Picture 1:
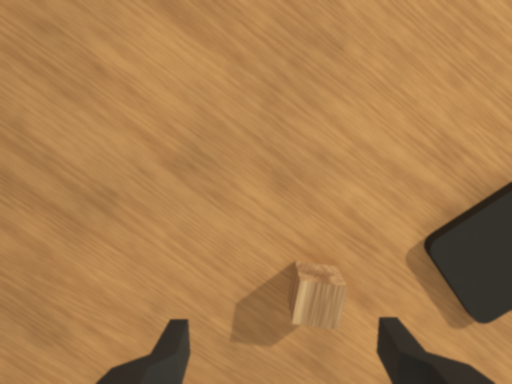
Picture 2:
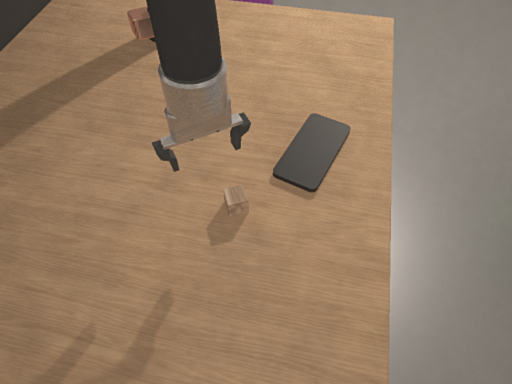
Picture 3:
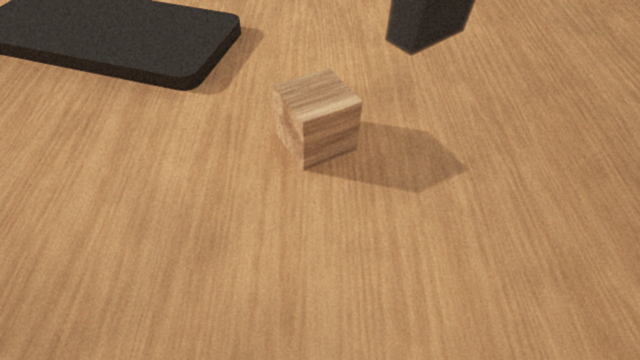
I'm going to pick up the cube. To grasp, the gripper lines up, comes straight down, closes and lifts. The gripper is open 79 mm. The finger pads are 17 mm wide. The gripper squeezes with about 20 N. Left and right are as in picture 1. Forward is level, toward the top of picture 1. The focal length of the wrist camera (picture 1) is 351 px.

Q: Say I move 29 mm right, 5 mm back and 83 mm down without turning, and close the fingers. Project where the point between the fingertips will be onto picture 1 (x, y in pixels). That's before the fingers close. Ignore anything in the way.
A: (319, 263)

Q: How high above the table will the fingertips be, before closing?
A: 17 mm

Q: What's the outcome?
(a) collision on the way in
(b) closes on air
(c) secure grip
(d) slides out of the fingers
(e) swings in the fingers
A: d

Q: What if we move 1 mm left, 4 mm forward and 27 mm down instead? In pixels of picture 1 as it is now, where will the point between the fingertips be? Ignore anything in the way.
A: (276, 294)

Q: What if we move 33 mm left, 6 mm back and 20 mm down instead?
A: (211, 320)
